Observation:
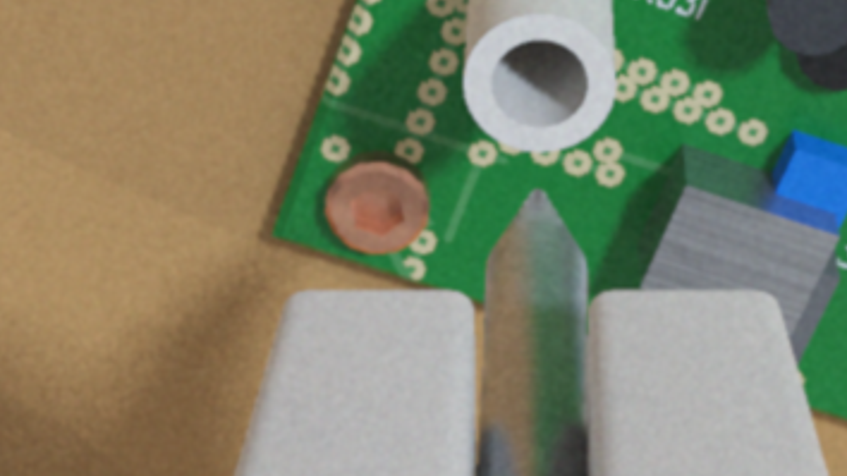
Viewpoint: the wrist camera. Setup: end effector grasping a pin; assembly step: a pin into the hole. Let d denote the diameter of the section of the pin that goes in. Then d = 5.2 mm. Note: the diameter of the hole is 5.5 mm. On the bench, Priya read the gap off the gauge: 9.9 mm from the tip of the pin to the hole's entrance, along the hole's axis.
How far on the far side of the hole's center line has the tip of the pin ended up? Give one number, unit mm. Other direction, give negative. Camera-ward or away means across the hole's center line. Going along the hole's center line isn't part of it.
+1.8
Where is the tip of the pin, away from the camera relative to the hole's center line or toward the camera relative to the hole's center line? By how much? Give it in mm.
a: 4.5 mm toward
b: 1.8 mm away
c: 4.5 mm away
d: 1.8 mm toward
b
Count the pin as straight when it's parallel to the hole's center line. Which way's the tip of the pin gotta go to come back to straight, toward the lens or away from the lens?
Away
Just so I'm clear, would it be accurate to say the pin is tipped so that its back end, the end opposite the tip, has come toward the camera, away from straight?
No
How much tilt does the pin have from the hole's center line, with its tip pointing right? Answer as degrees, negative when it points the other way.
+0.5
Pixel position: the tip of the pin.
x=538, y=195
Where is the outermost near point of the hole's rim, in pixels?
x=539, y=39
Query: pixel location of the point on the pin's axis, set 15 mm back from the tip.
x=535, y=348
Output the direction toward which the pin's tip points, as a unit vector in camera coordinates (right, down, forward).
[0.01, -0.57, 0.82]
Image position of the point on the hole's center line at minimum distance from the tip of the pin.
x=539, y=165
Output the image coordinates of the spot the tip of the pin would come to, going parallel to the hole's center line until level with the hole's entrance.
x=538, y=112
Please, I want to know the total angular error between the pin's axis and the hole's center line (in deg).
1.9
